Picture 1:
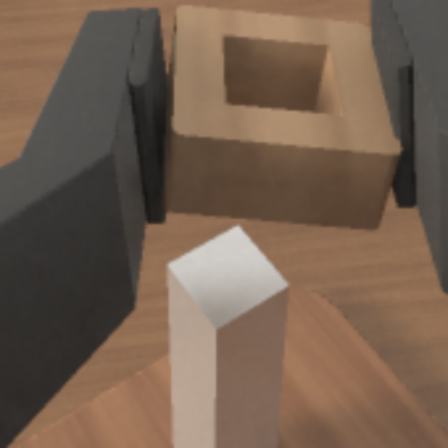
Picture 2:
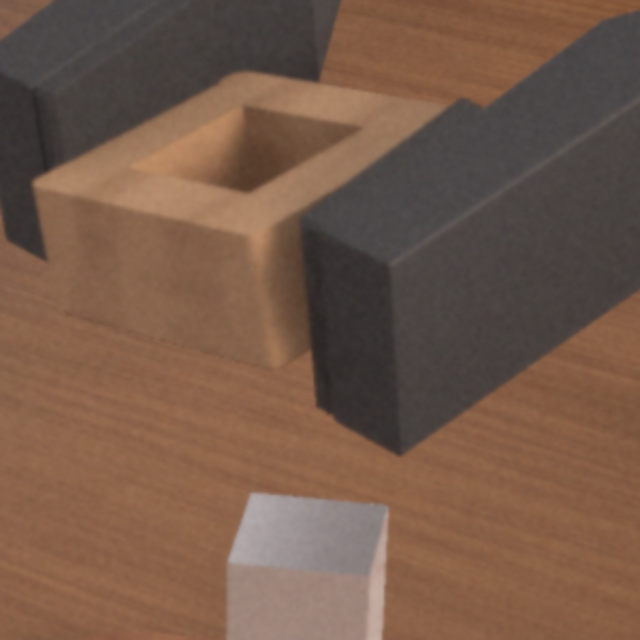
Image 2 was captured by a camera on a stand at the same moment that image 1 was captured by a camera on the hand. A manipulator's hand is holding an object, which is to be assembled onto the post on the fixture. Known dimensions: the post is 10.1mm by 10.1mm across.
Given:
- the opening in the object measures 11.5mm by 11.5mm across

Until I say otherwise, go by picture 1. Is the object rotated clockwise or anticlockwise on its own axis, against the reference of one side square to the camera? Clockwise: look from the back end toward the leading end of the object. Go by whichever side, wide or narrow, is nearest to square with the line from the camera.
Anticlockwise
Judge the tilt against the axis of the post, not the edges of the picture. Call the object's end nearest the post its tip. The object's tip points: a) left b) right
a
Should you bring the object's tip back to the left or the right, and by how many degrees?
The right, 7.0°
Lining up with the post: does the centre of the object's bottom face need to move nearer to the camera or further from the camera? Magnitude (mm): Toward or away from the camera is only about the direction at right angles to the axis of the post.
1 mm nearer
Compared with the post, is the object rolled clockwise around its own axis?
Yes
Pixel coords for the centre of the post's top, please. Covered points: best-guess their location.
(227, 274)
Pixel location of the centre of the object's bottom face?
(264, 148)
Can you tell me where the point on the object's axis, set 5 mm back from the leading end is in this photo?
(272, 111)
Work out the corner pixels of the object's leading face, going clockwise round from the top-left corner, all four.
(167, 76), (350, 94), (381, 233), (161, 214)
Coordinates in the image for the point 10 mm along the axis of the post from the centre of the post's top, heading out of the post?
(228, 217)
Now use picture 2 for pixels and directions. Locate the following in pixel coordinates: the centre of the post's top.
(309, 533)
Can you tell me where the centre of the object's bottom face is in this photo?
(266, 278)
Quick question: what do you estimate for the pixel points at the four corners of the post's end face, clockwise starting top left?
(251, 492), (388, 505), (370, 576), (227, 562)
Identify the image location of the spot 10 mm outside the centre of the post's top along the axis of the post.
(312, 412)
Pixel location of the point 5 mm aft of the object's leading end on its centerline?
(255, 212)
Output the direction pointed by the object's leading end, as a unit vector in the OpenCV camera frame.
[0.22, 0.85, 0.48]
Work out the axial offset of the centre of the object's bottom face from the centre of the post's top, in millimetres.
20
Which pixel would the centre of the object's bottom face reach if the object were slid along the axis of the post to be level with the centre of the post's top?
(261, 520)
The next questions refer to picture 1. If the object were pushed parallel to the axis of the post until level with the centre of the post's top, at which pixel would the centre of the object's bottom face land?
(259, 267)
